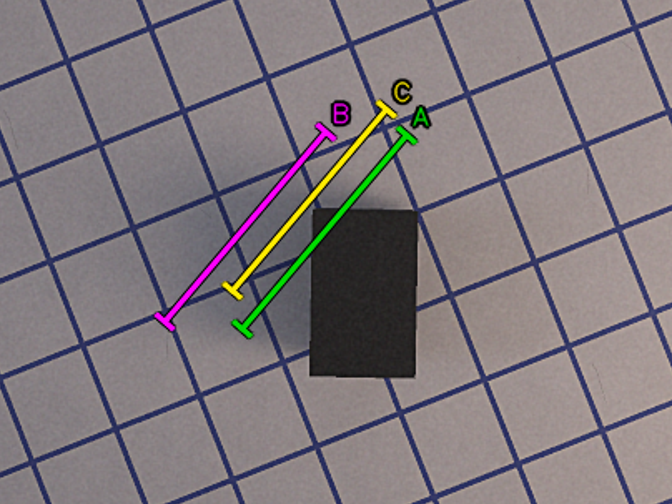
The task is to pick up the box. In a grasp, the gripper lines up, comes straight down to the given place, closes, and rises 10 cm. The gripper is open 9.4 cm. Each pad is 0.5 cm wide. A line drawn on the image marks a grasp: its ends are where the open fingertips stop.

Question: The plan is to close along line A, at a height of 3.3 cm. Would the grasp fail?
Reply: Yes
